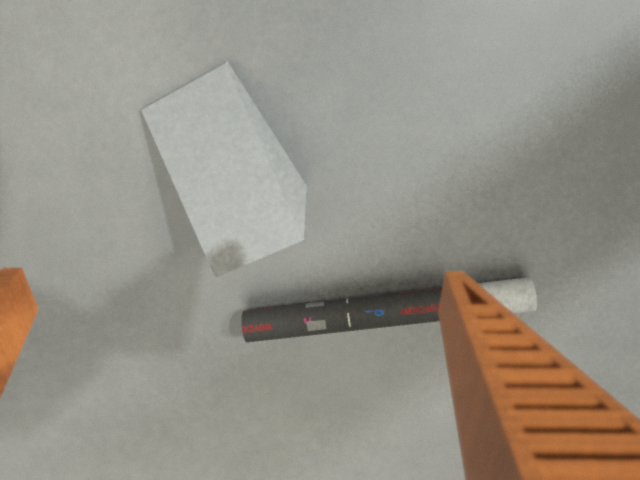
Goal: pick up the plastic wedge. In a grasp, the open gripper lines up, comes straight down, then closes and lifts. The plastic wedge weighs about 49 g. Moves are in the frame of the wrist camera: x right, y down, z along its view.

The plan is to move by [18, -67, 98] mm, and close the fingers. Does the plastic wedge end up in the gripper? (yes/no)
no

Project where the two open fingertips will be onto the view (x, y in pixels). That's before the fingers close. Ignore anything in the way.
[211, 85] and [433, 87]

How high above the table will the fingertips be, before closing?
9 mm
